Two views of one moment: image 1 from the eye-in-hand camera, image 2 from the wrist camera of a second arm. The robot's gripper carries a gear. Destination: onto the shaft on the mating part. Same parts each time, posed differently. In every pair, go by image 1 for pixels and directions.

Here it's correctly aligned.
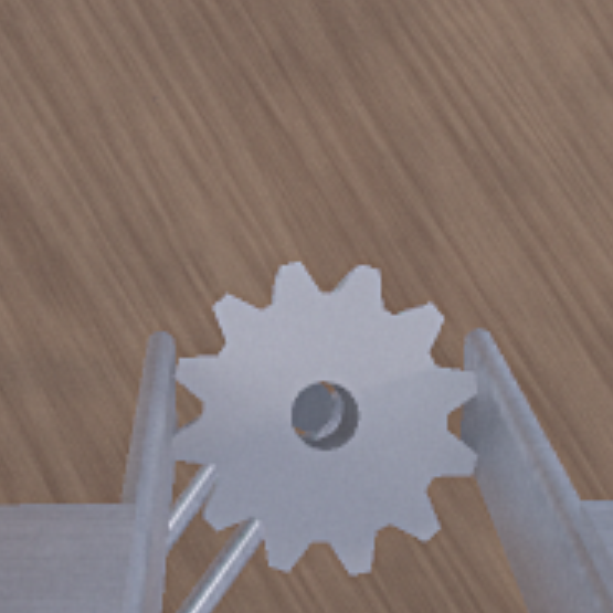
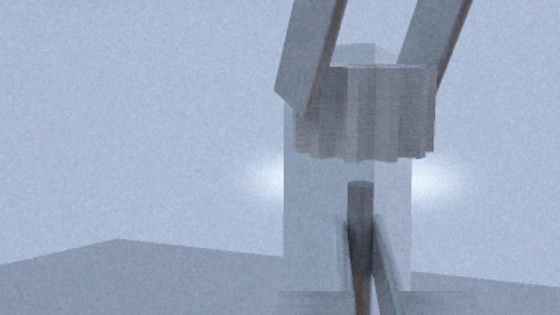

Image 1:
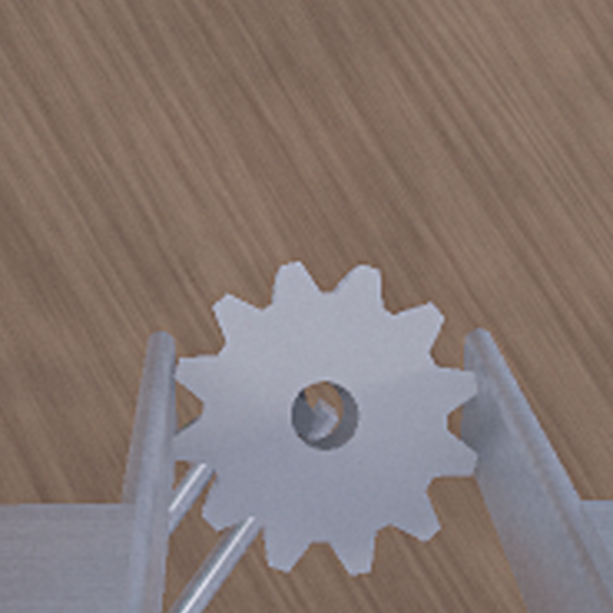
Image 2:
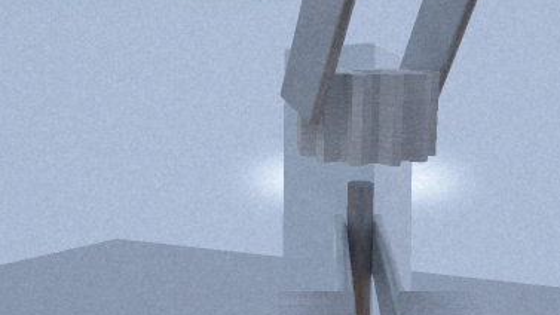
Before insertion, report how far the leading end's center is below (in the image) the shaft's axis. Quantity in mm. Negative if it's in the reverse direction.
-2
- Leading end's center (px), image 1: x=313, y=408
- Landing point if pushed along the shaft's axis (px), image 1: x=309, y=406
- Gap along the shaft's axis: 8 mm

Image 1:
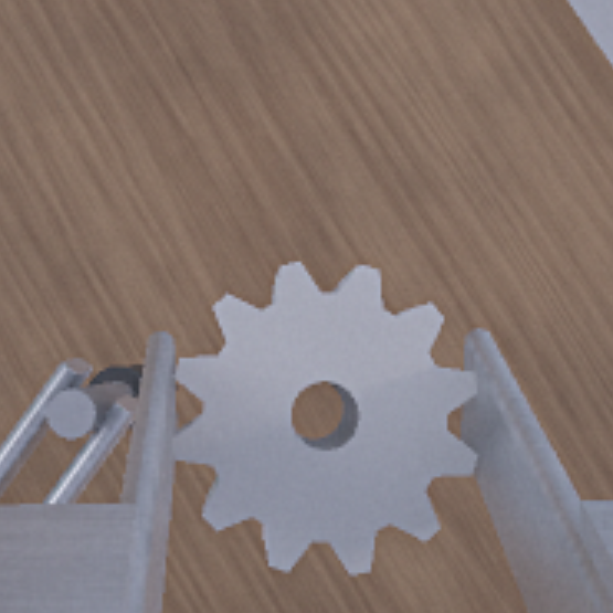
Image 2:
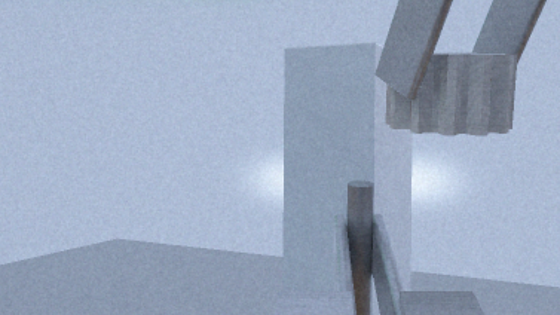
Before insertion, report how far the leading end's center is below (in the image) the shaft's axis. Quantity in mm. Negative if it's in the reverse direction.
-1
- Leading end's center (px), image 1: x=313, y=408
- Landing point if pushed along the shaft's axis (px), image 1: x=308, y=405
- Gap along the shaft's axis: 12 mm

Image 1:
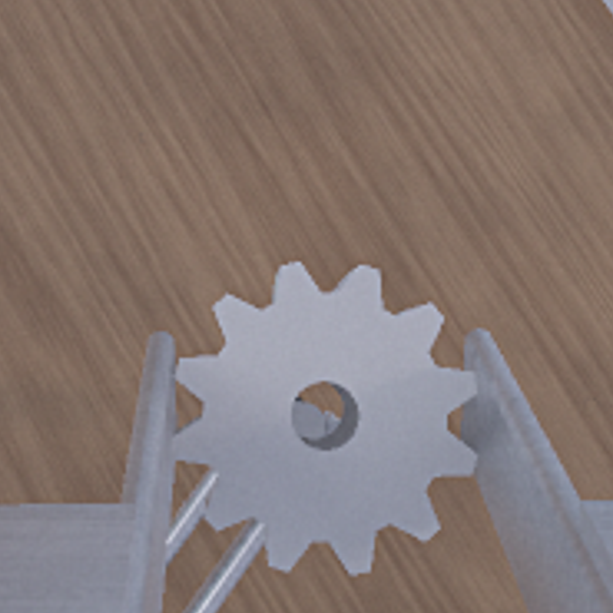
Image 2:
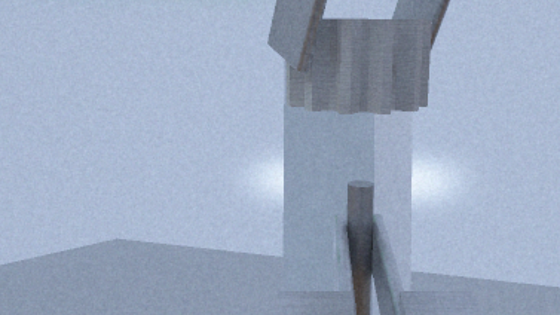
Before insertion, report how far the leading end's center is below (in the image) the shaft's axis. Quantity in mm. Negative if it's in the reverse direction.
-3
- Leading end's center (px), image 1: x=313, y=408
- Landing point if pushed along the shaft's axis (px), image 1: x=301, y=407
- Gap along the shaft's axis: 20 mm

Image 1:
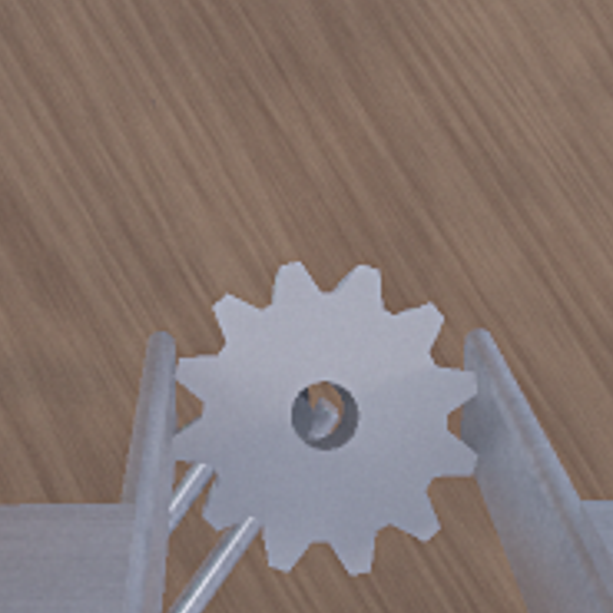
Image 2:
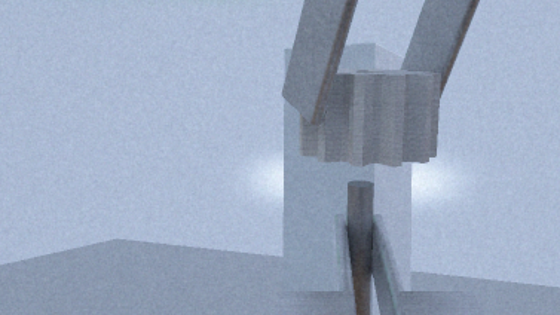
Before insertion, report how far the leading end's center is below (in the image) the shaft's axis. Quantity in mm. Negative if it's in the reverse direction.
-2
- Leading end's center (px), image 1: x=313, y=408
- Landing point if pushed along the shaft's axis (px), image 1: x=310, y=406
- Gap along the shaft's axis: 7 mm
